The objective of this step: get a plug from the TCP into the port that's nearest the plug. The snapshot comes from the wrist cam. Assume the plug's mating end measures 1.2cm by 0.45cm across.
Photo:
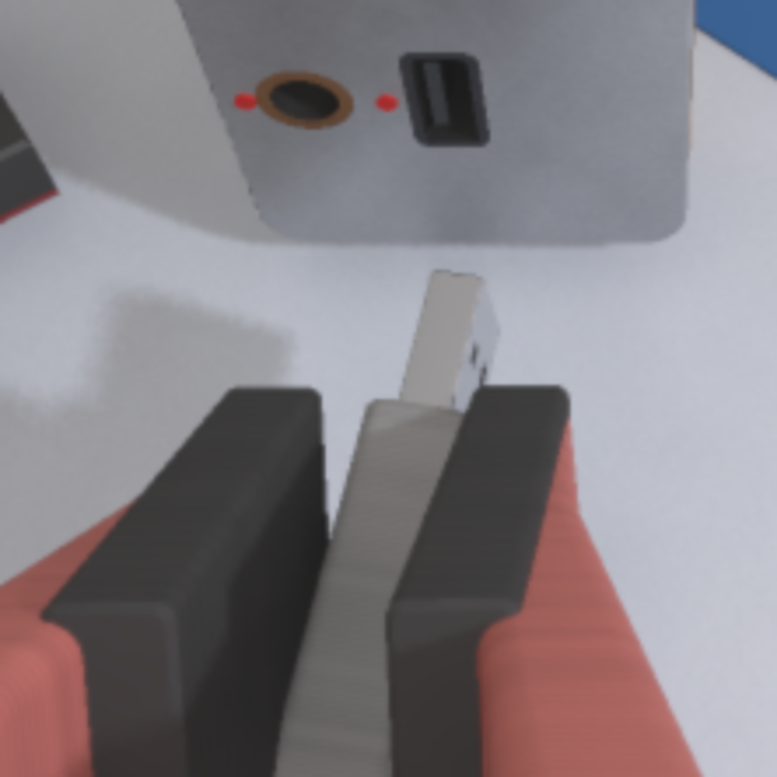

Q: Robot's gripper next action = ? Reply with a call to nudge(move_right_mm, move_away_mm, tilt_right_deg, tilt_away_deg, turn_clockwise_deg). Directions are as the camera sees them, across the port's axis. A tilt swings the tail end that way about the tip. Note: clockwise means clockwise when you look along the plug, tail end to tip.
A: nudge(-3.5, -2.7, 9, -8, 1)
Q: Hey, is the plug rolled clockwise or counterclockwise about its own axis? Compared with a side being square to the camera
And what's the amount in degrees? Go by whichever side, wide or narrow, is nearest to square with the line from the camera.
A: counterclockwise, 13 deg
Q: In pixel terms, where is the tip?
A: (467, 299)
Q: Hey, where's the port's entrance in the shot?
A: (445, 101)
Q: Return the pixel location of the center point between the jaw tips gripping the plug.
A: (403, 520)
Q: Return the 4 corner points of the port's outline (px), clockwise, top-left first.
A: (409, 59), (466, 59), (479, 141), (426, 140)
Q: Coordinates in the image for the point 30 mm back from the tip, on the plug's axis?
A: (379, 654)
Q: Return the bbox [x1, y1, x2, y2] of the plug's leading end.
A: [431, 267, 501, 329]
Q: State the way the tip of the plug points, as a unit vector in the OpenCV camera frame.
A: [0.16, -0.87, 0.46]
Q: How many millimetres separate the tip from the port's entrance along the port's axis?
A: 19 mm
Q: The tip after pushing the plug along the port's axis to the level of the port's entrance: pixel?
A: (482, 122)
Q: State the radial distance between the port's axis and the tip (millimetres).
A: 4 mm
